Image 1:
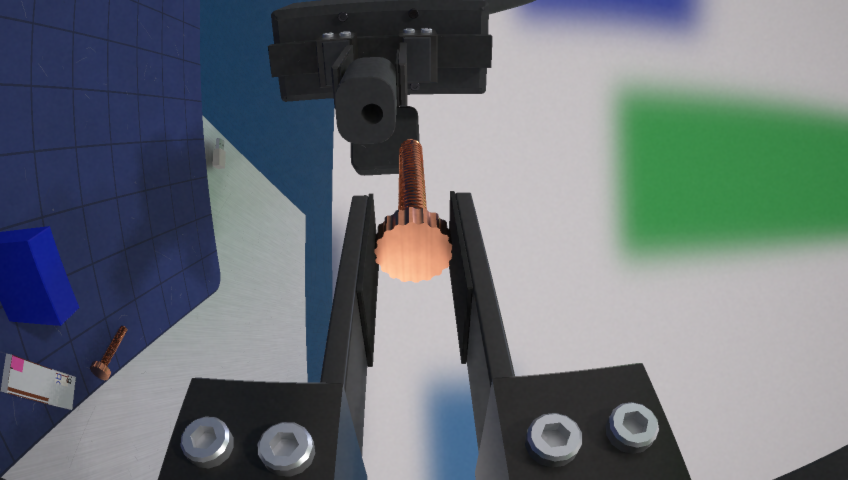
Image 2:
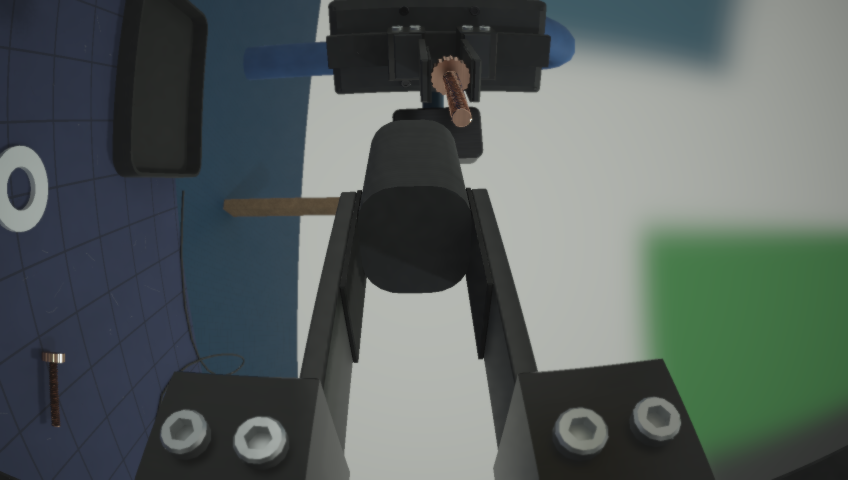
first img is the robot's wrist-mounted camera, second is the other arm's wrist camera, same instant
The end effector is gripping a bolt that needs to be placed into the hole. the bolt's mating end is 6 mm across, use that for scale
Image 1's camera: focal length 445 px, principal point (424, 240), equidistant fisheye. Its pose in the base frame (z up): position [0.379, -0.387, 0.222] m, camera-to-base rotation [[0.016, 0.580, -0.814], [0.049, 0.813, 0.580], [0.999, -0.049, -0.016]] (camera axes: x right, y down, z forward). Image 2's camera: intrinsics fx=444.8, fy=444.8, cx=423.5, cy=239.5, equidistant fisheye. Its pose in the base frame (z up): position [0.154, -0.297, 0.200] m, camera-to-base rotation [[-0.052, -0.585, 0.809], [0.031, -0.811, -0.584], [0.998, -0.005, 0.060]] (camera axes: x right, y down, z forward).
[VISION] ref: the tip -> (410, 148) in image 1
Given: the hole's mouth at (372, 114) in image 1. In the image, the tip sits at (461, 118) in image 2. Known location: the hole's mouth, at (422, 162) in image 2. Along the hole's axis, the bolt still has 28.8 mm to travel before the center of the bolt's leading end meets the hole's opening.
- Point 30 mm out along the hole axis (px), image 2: (419, 117)
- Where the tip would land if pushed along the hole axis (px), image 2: (474, 161)
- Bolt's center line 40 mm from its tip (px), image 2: (450, 75)
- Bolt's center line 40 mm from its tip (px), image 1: (413, 249)
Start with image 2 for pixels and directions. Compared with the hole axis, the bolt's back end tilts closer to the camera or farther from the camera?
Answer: Closer
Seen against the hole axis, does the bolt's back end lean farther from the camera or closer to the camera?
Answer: Closer
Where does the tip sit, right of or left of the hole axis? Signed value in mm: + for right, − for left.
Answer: 11.7
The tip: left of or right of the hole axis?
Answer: Right
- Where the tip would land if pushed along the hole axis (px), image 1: (409, 112)
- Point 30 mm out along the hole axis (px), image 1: (364, 152)
